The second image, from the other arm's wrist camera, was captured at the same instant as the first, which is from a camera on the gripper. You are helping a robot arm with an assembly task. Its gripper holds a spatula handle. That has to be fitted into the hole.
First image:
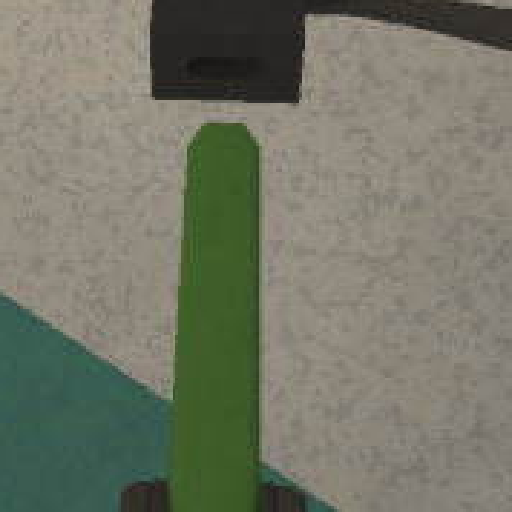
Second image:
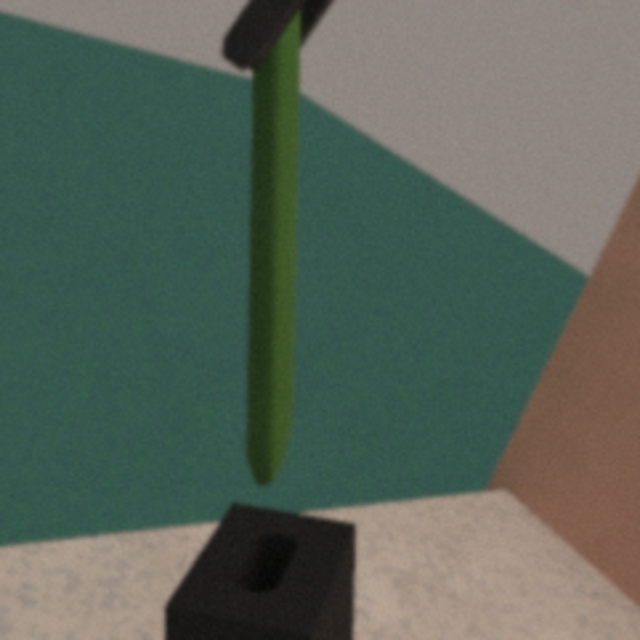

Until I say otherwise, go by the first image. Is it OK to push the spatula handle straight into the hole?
Yes. It's lined up and straight, so push it straight in.
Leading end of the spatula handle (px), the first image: x=224, y=126
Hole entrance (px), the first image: x=226, y=68
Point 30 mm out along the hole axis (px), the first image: x=221, y=231
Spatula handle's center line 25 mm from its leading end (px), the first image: x=220, y=273
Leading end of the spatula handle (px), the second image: x=269, y=472
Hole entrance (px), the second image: x=267, y=561
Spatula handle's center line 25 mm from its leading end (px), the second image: x=272, y=278
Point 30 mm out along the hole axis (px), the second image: x=271, y=331
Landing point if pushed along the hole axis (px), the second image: x=267, y=561
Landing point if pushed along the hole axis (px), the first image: x=226, y=68
